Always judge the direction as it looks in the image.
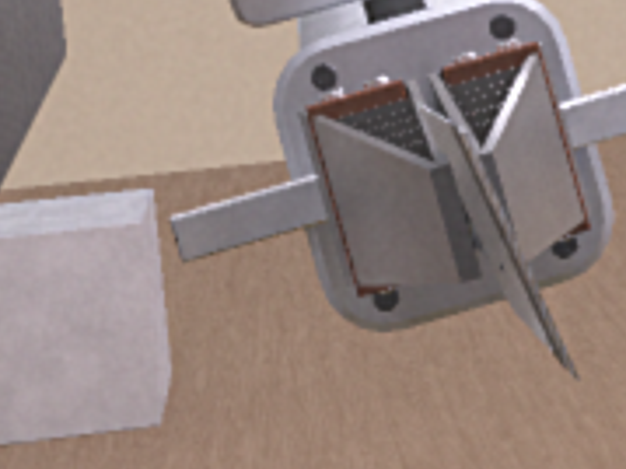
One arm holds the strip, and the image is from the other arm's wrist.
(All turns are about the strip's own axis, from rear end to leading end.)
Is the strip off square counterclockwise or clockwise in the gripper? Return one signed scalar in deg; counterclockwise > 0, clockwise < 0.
+9
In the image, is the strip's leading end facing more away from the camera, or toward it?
Toward
